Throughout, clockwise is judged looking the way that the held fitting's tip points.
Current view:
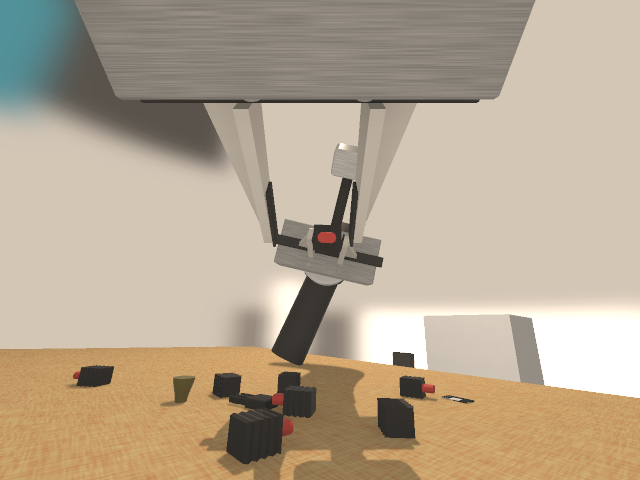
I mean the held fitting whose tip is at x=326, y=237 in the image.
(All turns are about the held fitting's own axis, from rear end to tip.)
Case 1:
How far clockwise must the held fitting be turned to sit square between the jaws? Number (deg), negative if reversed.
-11
